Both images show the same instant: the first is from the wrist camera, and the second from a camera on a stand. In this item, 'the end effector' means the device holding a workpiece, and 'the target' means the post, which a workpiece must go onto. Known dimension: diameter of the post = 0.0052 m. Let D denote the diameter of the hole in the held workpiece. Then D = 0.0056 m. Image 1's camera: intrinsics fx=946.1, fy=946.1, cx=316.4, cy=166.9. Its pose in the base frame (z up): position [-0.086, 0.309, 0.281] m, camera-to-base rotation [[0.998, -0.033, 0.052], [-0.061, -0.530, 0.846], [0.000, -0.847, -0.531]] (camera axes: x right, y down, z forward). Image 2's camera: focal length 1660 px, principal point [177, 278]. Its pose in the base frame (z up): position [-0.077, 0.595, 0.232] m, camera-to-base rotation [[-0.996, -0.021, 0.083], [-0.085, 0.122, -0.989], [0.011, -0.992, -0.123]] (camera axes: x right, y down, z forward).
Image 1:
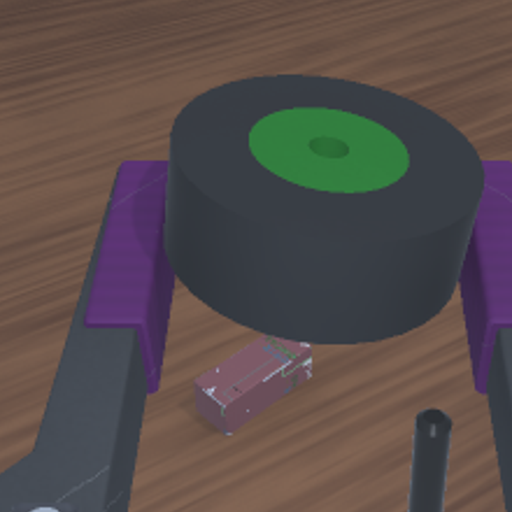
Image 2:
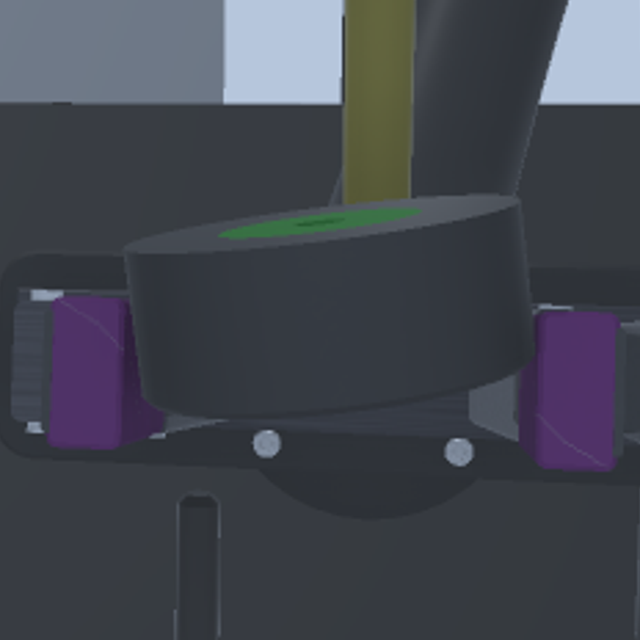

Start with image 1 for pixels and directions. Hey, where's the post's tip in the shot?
[434, 416]
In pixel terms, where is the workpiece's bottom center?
[312, 246]
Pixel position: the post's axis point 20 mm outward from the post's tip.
[444, 306]
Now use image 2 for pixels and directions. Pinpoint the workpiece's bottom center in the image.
[337, 376]
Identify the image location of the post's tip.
[198, 493]
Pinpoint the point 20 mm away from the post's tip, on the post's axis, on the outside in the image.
[200, 328]
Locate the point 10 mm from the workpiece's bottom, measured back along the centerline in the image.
[326, 285]
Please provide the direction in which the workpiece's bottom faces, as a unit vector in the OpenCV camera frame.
[0.13, 0.99, 0.11]
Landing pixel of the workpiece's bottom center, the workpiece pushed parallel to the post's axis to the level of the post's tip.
[334, 536]
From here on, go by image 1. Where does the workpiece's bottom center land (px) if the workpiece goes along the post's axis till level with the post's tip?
[312, 339]
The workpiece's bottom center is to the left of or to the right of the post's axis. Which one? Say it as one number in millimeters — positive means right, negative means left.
-18.2
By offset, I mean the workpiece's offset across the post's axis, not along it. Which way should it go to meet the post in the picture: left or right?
Right
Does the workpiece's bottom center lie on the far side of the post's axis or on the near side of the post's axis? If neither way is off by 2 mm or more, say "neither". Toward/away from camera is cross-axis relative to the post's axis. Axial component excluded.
far side
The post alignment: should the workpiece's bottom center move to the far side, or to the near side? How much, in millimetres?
near side, 14.3 mm
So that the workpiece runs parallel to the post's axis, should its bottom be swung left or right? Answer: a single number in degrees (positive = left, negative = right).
-8.0
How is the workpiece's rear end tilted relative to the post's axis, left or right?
right
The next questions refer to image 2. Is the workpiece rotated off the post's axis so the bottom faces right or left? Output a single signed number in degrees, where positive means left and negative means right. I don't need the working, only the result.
-8.0
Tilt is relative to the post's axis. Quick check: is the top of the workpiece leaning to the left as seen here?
Yes.
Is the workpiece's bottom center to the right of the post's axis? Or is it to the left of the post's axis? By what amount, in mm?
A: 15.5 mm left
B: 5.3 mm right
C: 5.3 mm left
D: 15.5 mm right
D
